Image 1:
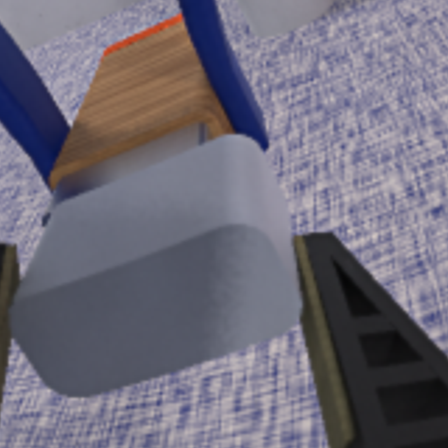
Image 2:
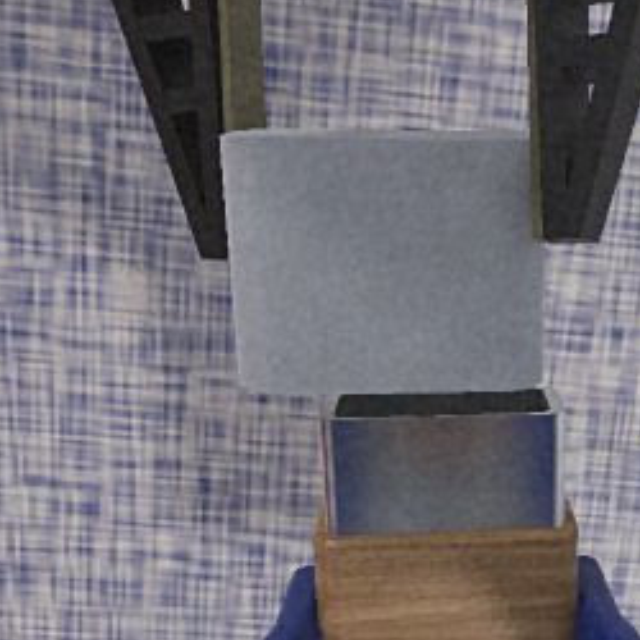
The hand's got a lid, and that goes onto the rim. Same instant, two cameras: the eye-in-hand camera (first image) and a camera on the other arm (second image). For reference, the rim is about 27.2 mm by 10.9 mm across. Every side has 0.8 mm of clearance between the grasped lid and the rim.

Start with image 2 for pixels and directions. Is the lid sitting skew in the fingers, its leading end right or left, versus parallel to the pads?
left
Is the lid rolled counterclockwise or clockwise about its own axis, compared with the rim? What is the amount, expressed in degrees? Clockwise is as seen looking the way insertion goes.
1 degree counterclockwise
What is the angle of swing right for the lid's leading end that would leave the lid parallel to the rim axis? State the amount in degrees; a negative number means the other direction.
1
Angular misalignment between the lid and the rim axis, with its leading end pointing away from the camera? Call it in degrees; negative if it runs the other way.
0
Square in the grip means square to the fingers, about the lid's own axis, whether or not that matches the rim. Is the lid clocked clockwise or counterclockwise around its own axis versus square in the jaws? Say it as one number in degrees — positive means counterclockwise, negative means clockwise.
26
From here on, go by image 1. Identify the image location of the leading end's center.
[166, 216]
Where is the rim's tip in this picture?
[134, 216]
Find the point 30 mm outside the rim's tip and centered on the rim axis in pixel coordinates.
[110, 336]
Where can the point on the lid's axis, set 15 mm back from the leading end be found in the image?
[158, 271]
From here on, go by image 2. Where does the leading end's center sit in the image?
[394, 373]
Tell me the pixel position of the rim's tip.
[442, 402]
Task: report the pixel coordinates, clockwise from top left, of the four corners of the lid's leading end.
[255, 356], [531, 352], [547, 391], [233, 397]
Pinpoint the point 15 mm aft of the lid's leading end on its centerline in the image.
[390, 238]
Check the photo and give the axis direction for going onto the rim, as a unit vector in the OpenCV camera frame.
[0.01, 0.95, 0.32]
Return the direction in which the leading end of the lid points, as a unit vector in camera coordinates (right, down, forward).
[-0.01, 0.94, 0.33]
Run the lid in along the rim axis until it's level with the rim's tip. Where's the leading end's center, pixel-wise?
[395, 403]
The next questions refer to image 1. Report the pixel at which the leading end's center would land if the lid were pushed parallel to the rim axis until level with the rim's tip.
[168, 204]
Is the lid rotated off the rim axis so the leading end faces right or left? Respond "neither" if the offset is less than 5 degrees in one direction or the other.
neither
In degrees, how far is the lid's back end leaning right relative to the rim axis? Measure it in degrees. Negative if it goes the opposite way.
-1
